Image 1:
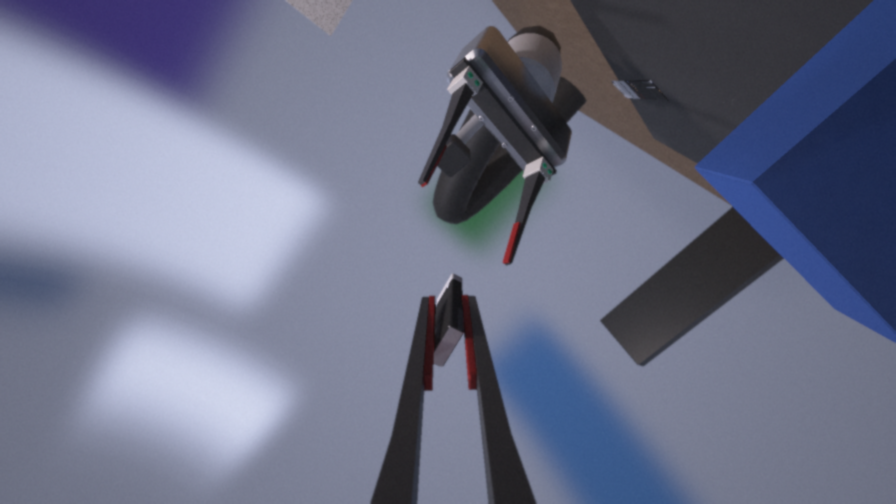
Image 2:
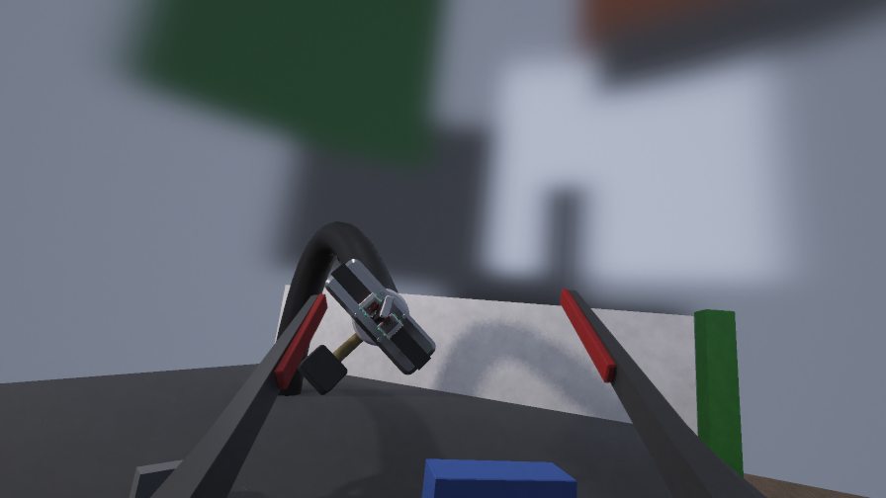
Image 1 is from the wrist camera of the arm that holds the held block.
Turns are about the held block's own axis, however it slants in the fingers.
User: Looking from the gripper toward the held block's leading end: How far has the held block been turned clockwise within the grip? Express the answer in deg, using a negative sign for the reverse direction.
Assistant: 29
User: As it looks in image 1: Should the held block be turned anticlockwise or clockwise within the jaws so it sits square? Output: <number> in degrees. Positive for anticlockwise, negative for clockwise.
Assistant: 29
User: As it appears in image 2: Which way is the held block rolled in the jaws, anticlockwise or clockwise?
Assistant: Anticlockwise
